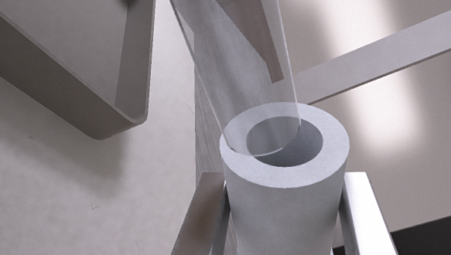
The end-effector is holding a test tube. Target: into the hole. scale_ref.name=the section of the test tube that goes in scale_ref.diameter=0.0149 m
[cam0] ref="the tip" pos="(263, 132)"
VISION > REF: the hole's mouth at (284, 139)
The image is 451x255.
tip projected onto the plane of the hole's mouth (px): (265, 167)
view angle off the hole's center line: 49 degrees
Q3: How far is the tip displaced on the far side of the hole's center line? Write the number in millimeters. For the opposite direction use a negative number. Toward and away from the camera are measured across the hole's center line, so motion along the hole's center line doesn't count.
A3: -8.9
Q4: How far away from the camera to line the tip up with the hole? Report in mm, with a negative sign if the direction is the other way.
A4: 8.9
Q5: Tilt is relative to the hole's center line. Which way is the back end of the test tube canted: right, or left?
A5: It's canted left.
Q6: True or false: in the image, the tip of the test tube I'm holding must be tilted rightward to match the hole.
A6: False
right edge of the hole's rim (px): (322, 139)
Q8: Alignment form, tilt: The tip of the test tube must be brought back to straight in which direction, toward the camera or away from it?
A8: The tip must be brought back 2° away from the camera.
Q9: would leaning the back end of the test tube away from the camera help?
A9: no
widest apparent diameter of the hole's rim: 77 px
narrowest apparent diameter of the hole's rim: 51 px
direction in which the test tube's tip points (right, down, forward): [0.19, 0.66, 0.73]
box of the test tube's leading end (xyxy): [229, 111, 297, 156]
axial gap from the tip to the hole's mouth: 9.5 mm
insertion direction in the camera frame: [0.00, 0.66, 0.75]
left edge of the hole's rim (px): (245, 140)
